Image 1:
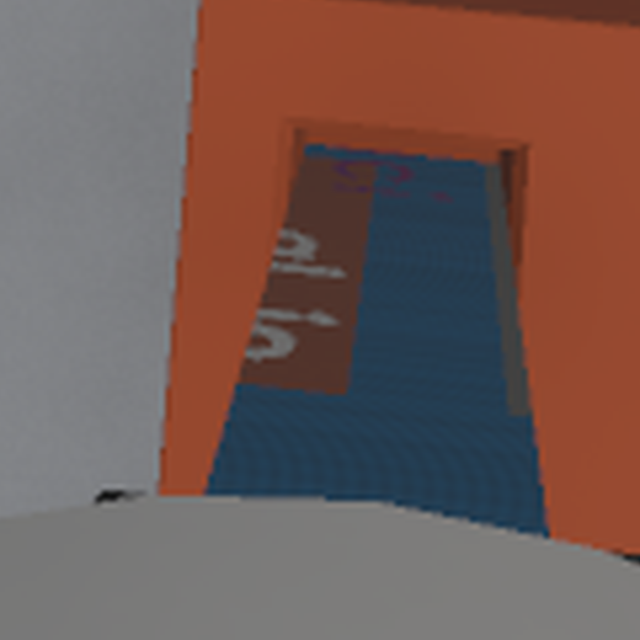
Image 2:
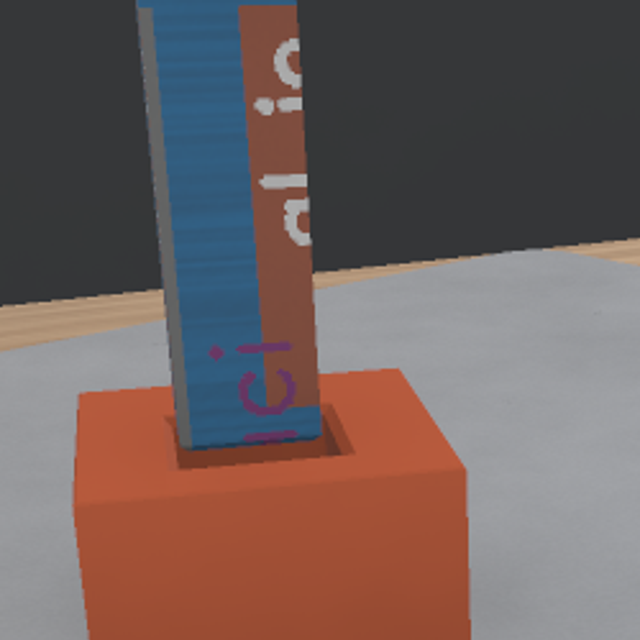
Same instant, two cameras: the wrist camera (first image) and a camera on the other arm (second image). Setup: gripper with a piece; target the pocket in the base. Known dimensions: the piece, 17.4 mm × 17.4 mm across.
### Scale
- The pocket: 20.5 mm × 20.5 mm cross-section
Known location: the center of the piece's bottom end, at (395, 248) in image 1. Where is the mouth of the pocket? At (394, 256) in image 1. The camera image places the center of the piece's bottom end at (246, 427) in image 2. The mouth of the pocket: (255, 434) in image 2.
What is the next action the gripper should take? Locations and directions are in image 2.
It's lined up and straight, so guide it straight in.
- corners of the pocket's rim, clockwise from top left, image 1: (292, 130), (515, 153), (498, 384), (274, 358)
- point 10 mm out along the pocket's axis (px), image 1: (391, 296)
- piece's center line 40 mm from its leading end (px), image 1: (379, 455)
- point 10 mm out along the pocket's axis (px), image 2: (249, 360)
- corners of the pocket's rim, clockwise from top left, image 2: (171, 418), (323, 405), (344, 452), (178, 467)
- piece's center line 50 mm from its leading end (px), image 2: (214, 23)
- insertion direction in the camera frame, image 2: [0.01, 0.93, 0.36]
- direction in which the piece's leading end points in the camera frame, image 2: [0.01, 0.93, 0.36]
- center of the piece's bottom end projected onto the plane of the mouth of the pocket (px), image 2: (247, 435)
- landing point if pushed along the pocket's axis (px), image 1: (395, 244)
